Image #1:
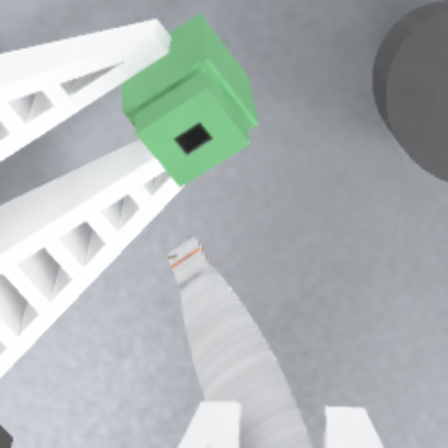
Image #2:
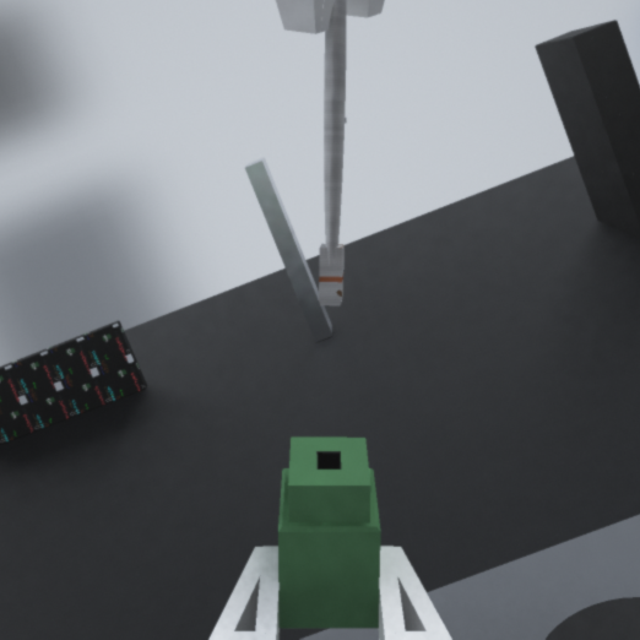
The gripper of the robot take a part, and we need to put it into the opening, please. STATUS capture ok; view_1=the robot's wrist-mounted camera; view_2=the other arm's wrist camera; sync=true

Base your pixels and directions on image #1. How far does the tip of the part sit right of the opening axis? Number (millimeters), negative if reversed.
-2.7
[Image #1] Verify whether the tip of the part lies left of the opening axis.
yes
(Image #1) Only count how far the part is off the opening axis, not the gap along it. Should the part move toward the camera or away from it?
toward
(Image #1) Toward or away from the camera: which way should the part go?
Toward the camera
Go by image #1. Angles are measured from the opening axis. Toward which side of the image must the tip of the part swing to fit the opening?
Right
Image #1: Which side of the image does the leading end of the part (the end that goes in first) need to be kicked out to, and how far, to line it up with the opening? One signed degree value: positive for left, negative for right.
-10°
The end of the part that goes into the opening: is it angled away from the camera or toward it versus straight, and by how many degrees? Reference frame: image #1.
Away from the camera, 5°
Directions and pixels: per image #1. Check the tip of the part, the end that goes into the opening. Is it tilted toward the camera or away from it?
Away from it
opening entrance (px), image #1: [193, 138]
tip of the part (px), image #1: [185, 252]
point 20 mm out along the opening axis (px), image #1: [201, 210]
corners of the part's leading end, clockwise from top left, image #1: [168, 253], [192, 237], [202, 251], [178, 267]
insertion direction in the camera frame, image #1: [-0.10, -0.33, 0.94]
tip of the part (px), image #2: [331, 303]
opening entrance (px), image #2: [328, 460]
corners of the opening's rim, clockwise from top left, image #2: [317, 451], [339, 451], [340, 468], [317, 468]
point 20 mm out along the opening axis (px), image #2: [329, 339]
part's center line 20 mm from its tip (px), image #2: [333, 163]
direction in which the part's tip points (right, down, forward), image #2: [-0.02, 1.00, 0.06]
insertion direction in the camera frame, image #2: [0.00, 0.97, 0.24]
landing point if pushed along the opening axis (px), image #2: [330, 471]
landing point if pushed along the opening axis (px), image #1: [176, 150]
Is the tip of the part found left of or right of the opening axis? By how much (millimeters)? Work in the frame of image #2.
0.2 mm right
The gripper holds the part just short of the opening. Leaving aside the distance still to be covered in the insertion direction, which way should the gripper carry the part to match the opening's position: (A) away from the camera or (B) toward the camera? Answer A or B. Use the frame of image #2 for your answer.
A
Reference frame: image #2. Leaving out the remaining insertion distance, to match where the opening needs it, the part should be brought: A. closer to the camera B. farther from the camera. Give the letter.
B
